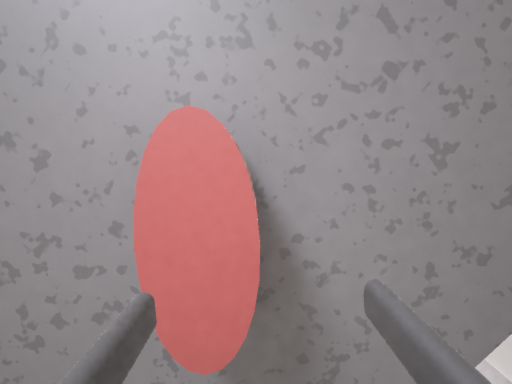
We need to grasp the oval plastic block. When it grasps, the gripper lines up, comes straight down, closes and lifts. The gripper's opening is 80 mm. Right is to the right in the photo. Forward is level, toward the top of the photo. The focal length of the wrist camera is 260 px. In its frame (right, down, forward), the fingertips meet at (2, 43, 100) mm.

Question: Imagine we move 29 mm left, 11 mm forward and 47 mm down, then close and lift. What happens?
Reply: It's held firmly, and lifts cleanly.

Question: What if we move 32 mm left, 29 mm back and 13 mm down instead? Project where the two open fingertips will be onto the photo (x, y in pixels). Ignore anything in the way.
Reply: (98, 354) and (276, 344)

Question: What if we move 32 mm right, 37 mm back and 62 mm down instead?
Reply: (244, 307) and (368, 300)

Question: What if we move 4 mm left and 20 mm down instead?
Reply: (164, 285) and (337, 275)

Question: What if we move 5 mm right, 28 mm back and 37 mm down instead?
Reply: (193, 319) and (340, 311)

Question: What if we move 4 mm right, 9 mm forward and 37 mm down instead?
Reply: (189, 253) and (341, 244)

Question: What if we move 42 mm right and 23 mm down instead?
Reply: (262, 281) and (429, 272)
